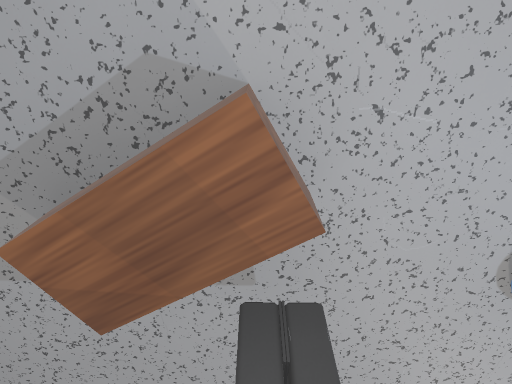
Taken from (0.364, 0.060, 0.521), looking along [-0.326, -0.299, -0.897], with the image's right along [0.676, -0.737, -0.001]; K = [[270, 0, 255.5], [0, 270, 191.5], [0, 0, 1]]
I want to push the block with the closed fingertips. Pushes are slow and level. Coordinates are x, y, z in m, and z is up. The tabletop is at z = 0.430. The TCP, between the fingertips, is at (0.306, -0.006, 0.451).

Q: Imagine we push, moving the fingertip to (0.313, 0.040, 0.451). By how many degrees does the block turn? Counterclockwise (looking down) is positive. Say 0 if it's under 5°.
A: 6
